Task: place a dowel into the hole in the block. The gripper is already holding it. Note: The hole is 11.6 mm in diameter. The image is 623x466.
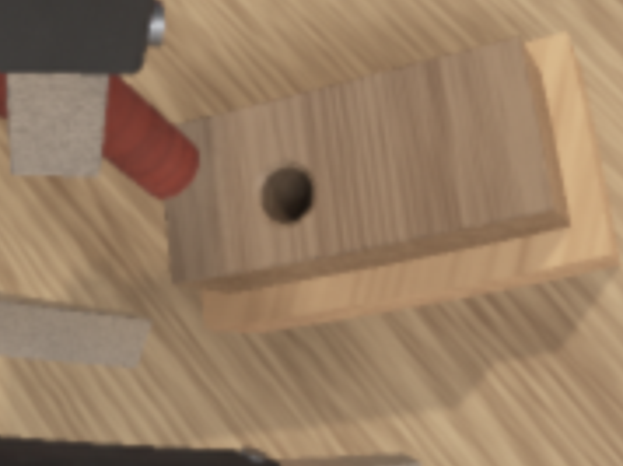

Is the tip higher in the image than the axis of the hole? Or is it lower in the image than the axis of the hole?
lower

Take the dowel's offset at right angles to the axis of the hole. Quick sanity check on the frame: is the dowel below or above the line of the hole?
Below

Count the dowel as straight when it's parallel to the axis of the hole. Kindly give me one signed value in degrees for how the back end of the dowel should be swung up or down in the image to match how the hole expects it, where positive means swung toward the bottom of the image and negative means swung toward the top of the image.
+14°

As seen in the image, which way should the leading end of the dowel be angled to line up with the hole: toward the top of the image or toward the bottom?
top

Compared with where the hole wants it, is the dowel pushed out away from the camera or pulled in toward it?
Pushed out

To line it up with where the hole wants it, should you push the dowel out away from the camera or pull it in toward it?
Pull in

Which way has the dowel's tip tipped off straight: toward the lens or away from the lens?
Toward the lens, by 12°.

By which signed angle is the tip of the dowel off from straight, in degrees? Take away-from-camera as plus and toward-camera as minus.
-12°

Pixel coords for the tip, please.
[170, 168]

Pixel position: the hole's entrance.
[284, 194]

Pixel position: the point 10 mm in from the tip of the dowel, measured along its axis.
[138, 140]

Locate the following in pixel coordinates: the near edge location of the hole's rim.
[309, 203]

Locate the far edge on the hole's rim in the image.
[259, 185]

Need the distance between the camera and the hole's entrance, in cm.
21.9 cm

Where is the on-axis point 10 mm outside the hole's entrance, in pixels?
[265, 187]

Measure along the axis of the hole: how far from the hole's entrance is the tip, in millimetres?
45 mm

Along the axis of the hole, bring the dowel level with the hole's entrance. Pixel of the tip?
[270, 203]

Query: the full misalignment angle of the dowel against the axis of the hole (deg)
19°
